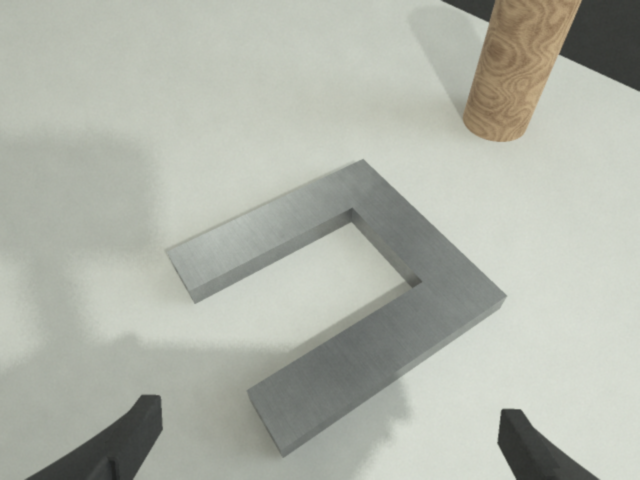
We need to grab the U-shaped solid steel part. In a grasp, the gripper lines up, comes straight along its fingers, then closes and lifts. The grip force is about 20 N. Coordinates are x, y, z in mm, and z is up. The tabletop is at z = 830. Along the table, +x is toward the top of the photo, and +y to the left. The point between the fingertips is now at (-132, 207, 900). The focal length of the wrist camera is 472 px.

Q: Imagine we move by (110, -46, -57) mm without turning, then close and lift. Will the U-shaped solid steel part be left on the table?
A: Yes.
